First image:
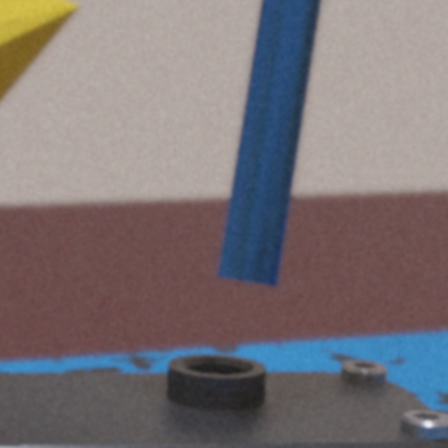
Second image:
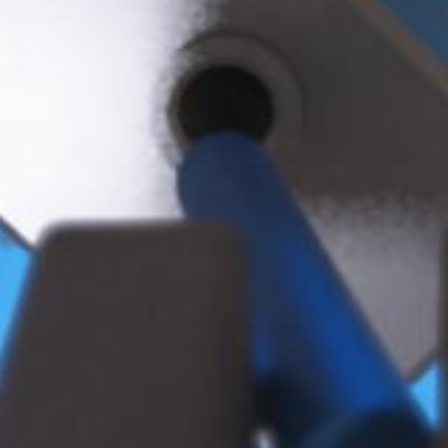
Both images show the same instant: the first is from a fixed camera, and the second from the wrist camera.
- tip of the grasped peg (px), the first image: (247, 281)
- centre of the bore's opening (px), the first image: (217, 365)
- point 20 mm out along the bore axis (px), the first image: (224, 203)
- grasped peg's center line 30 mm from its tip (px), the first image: (285, 39)
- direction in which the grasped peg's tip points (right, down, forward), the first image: [-0.17, 0.98, -0.10]
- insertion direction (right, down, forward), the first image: [-0.04, 1.00, 0.08]
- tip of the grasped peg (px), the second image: (225, 182)
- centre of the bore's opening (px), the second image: (224, 114)
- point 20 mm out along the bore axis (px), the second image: (188, 172)
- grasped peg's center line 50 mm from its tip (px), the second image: (333, 407)
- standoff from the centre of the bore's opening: 0.011 m
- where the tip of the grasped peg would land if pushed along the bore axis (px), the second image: (242, 150)
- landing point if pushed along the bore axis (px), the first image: (243, 367)
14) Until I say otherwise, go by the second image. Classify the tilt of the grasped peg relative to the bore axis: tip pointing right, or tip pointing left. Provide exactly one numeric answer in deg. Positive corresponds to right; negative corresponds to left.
-13
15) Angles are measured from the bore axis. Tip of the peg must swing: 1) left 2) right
2
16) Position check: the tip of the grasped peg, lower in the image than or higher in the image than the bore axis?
lower
